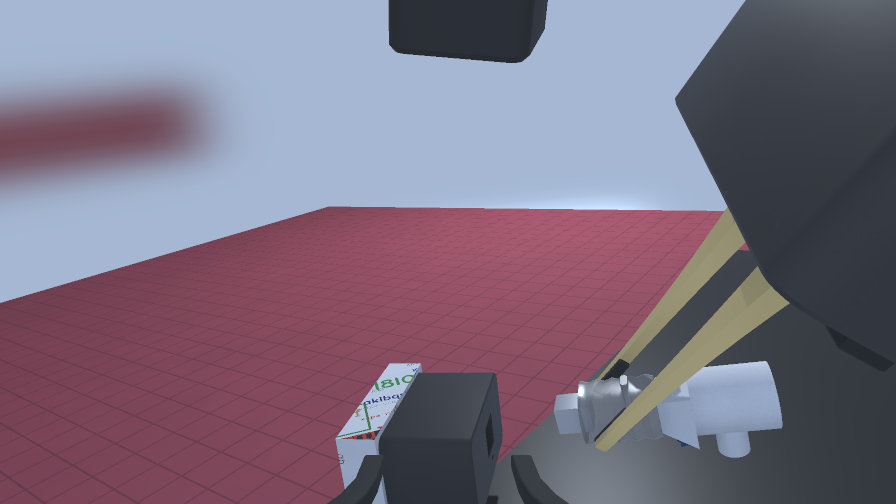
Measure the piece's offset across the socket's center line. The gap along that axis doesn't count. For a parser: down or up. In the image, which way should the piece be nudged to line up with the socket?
down
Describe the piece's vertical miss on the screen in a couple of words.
Too far up
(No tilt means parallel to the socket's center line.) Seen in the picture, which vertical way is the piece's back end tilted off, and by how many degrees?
Up, 6°
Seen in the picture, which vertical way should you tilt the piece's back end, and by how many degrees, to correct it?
Down, 6°
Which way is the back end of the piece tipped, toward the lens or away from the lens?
Toward the lens
